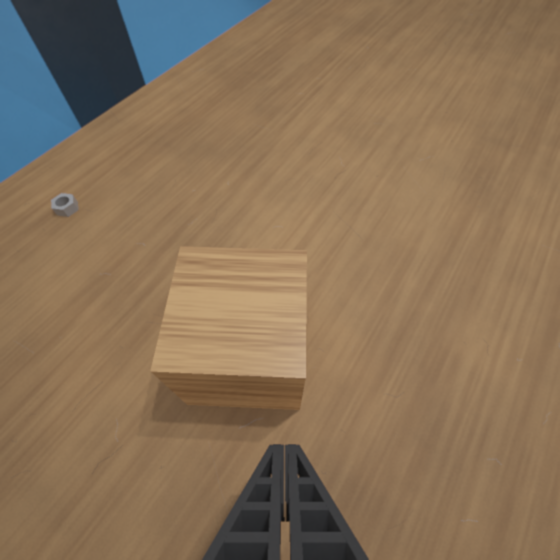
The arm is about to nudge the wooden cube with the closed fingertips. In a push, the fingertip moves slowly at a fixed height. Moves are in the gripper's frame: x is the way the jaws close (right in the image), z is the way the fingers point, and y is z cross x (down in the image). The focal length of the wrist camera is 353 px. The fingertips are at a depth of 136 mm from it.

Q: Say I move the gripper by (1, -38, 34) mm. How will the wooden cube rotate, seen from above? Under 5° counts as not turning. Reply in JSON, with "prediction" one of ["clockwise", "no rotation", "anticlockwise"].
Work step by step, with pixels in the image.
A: The push goes from (284, 452) to (285, 329).
In the image, it goes mostly up.
The center of mass is at (243, 332). Projected to the push's height, it's at (237, 310).
The push's line passes right of the center of mass.
Pushing up, right of the center of mass, turns it counterclockwise.
Answer: {"prediction": "anticlockwise"}

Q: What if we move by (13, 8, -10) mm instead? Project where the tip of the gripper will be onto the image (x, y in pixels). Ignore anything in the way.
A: (320, 489)
